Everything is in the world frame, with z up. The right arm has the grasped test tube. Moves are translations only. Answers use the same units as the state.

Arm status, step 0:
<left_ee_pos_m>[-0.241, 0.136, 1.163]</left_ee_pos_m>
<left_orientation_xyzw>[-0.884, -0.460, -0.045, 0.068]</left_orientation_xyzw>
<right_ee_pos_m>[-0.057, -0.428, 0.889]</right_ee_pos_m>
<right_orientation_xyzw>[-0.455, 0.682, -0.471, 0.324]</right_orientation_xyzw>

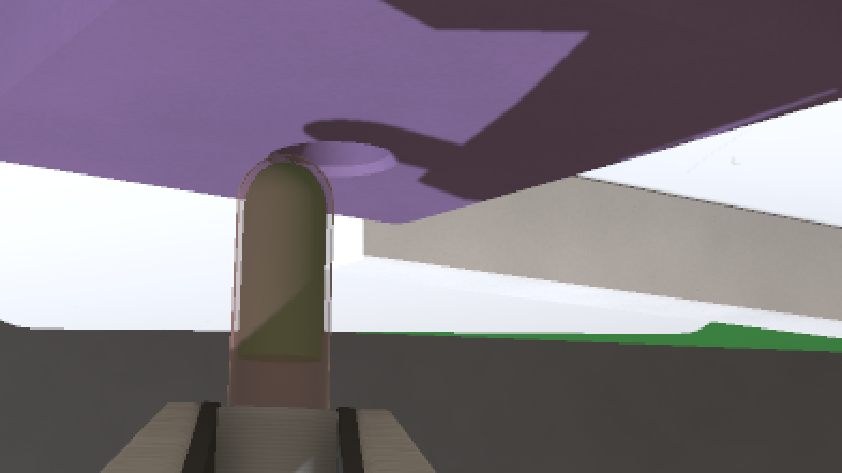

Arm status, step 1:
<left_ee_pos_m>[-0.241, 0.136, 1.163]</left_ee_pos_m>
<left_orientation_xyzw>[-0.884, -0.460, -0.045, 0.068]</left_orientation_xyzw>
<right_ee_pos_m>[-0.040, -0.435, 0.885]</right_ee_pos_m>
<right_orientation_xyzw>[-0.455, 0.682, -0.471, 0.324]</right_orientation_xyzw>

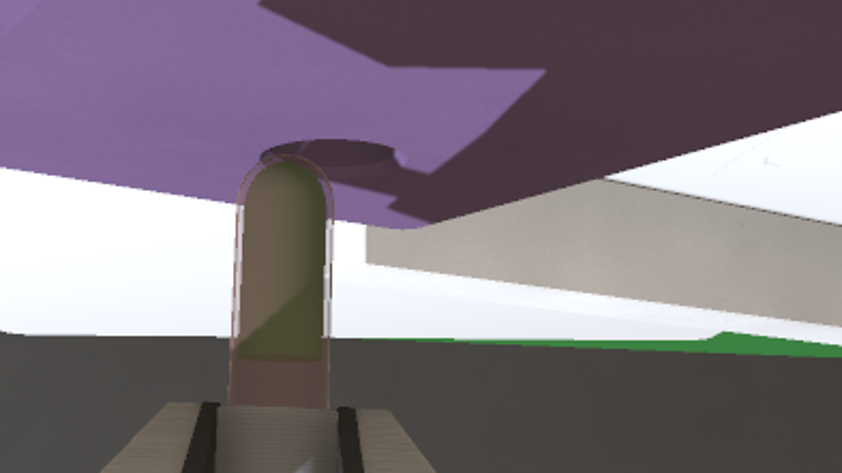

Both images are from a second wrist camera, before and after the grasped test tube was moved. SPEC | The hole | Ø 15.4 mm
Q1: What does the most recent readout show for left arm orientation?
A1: [-0.884, -0.460, -0.045, 0.068]

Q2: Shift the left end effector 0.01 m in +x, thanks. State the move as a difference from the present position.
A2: [0.010, 0.000, 0.000]
